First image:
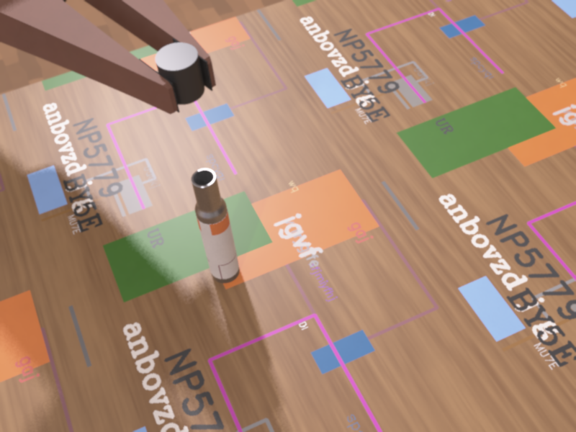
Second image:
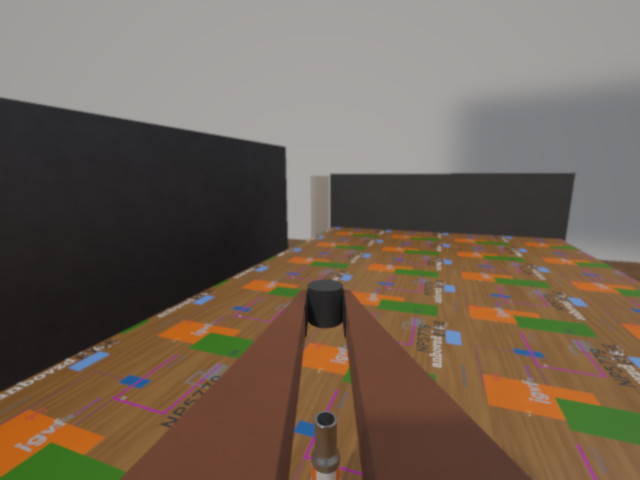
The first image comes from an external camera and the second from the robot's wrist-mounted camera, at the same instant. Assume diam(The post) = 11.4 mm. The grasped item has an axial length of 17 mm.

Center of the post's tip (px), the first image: [203, 177]
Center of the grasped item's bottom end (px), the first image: [184, 91]
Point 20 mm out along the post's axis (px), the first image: [196, 146]
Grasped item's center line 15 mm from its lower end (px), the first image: [177, 61]
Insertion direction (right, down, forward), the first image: [0.07, 0.62, 0.78]
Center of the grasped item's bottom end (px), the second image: [325, 320]
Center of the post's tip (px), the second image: [325, 418]
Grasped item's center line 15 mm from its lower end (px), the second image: [325, 290]
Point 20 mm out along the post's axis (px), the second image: [325, 382]
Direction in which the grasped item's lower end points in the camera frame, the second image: [0.00, 0.98, 0.20]
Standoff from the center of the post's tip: 0.052 m
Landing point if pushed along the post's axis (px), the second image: [325, 417]
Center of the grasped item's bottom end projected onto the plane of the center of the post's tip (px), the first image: [204, 178]

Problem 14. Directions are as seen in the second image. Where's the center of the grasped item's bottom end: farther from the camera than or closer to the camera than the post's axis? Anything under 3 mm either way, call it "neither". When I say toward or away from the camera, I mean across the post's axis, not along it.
neither
